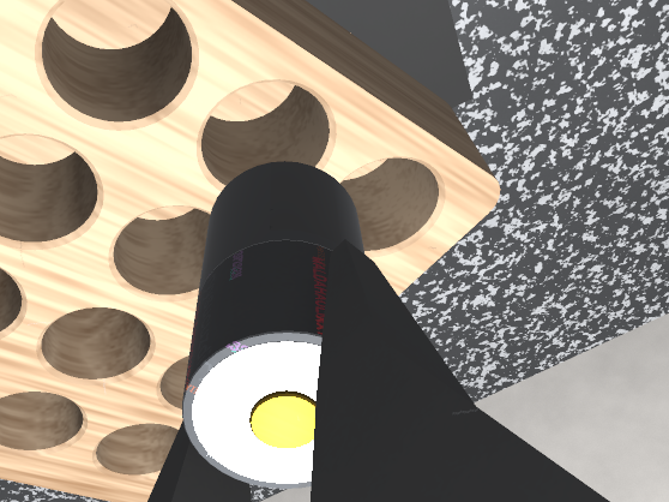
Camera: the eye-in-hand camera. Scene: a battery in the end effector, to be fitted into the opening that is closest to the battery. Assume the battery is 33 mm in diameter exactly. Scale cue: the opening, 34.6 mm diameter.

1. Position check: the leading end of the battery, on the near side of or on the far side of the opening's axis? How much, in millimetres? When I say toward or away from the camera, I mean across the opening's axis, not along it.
9 mm to the near side
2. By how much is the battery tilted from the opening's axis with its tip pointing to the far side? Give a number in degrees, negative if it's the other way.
15
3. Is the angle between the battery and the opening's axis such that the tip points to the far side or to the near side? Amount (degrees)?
15° to the far side
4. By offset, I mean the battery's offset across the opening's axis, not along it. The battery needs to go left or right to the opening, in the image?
Right
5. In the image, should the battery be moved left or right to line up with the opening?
Right
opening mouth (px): [267, 144]
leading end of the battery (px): [283, 230]
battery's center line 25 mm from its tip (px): [284, 292]
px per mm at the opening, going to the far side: 3.1
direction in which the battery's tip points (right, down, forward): [0.02, -0.58, 0.81]
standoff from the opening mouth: 43 mm
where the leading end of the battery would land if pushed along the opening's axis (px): [248, 121]
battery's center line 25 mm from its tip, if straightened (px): [309, 312]
